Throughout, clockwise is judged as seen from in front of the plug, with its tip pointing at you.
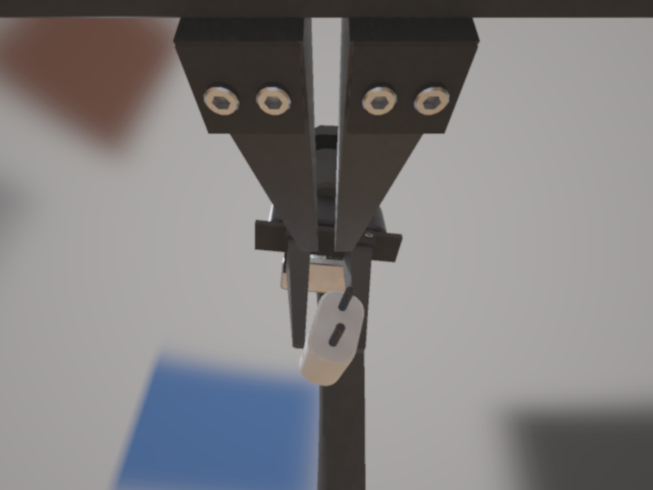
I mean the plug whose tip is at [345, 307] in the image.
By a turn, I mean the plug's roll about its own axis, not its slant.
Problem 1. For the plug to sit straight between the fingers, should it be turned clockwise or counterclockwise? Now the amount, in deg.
13 degrees counterclockwise
